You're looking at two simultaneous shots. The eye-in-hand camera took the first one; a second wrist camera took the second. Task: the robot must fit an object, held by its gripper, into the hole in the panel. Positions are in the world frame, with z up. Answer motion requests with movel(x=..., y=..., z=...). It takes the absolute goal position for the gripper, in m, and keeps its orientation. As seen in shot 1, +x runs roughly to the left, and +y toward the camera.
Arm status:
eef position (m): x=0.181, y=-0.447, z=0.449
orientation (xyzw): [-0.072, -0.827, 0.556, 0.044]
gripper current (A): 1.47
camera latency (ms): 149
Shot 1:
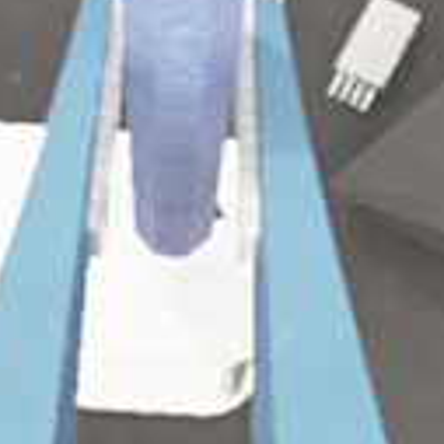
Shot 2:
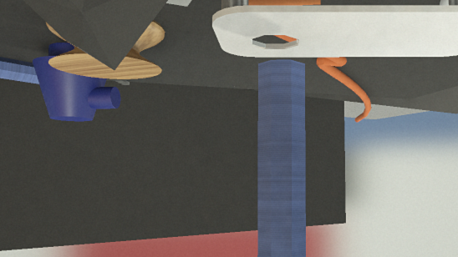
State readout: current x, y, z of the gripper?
x=0.181, y=-0.447, z=0.449

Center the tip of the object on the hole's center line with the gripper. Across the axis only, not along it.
movel(x=0.179, y=-0.449, z=0.449)
